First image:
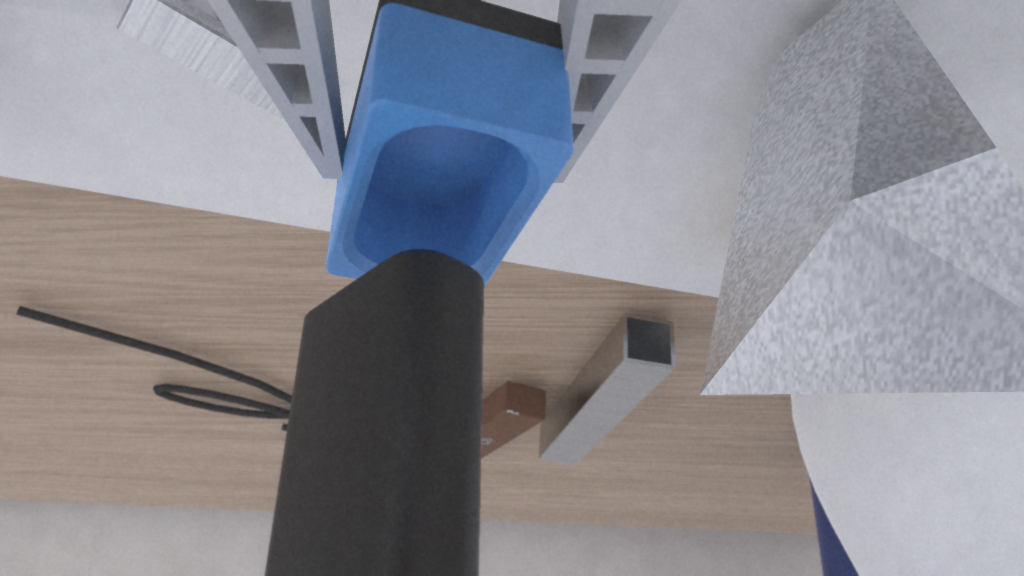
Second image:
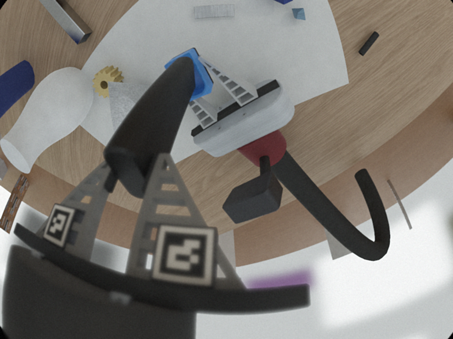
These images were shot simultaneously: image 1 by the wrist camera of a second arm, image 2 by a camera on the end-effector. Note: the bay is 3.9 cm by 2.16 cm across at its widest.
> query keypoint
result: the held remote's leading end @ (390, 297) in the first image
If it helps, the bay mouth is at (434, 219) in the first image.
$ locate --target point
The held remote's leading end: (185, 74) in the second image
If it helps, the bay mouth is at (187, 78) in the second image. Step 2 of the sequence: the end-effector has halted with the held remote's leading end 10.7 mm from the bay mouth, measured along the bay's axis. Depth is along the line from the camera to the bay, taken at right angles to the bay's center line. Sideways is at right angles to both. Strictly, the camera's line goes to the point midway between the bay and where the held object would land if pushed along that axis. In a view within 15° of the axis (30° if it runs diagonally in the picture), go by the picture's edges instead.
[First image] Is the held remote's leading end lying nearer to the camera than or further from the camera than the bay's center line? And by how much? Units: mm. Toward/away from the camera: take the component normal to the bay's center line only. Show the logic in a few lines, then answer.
The first image: tip at (390, 297), bay at (434, 219)
The second image: tip at (185, 74), bay at (187, 78)
Let g be the gap along the axis, d the offset away from the first image's camera, and s the offset to the right in the first image
s ≈ -5.9 mm
In the first image it looks 12.1 mm out along the axis: 0.82 g + 0.57 d + 0.02 s = 12.1
In the second image it looks -3.6 mm across the axis (right is positive): -0.93 d - 0.36 s = -3.6
Solving: g = 10.6 mm, d = 6.2 mm
Final answer: 6.2 mm further
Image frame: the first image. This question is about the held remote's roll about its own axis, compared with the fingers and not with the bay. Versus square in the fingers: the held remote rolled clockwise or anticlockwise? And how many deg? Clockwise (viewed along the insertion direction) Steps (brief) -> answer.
Across its tip, its midline runs from (353, 282) to (425, 310)
Square in the fingers, that would run from (353, 282) to (425, 310)
So it's rolled about 0°
Final answer: 0 degrees
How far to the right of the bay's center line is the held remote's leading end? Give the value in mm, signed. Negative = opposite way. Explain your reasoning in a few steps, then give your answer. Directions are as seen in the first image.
Tip at (390, 297), bay at (434, 219)
Gap along the axis ≈ 10.7 mm
Pushed straight in, it lands at (395, 238)
Its miss has a component of 38.0 px to the left
Scale that way ≈ 6.49 px/mm
Offset = 38.0 / 6.49 = 5.9 mm
Final answer: -5.9
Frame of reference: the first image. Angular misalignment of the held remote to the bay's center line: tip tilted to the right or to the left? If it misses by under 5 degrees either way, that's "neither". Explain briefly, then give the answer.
Tip at (390, 297)
30 mm back along its center line: (372, 497)
If it were straight, that would be at (374, 497)
The difference has a component of 1.5 px to the left
At about 7.73 px/mm, that's 1.5 / 7.73 = 0.2 mm
Its back end leans asin(0.2 / 30) = 0° that way
Final answer: neither
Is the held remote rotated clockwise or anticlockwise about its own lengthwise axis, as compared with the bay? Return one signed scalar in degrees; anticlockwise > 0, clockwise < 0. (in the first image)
-23
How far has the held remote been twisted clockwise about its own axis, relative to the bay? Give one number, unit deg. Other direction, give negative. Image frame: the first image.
23
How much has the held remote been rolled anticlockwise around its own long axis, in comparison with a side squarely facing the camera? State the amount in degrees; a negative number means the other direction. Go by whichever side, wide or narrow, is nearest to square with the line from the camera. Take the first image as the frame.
-32
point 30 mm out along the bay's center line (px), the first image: (425, 406)
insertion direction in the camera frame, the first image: [-0.01, -0.87, 0.49]
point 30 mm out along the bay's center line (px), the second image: (179, 92)
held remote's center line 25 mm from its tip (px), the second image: (178, 86)
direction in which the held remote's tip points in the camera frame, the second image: [0.02, -0.77, 0.63]
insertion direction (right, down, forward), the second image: [0.03, -0.77, 0.63]
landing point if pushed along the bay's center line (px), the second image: (188, 70)
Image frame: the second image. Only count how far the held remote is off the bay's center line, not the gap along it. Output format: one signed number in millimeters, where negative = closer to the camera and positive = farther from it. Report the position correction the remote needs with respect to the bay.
7.5
